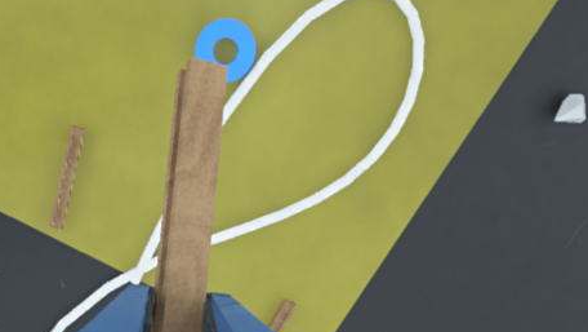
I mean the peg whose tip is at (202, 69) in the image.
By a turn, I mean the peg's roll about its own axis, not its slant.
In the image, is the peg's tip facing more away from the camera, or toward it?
away
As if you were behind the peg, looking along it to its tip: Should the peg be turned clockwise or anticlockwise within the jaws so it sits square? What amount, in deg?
anticlockwise, 17 deg
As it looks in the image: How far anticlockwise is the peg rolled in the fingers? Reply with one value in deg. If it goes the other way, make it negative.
-17
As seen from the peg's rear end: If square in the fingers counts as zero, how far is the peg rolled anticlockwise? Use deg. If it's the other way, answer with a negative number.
-17
